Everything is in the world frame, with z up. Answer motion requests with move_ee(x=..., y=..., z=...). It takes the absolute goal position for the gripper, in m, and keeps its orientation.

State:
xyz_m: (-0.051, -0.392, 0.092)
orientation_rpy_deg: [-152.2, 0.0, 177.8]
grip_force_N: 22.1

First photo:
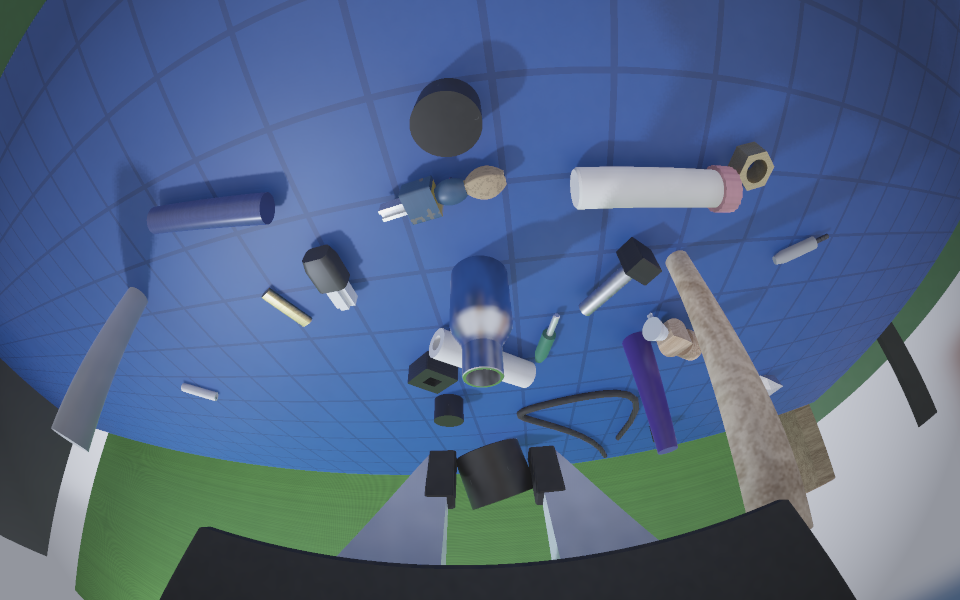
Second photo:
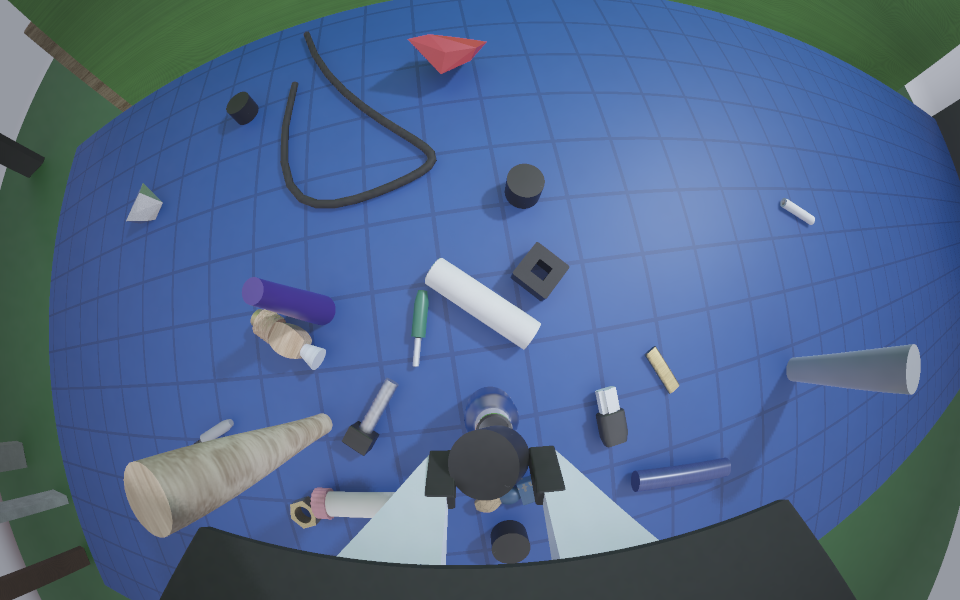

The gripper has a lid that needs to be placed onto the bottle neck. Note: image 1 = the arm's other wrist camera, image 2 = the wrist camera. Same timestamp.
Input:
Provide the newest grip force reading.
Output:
22.1 N
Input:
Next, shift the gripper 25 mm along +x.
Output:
move_ee(x=-0.026, y=-0.392, z=0.092)
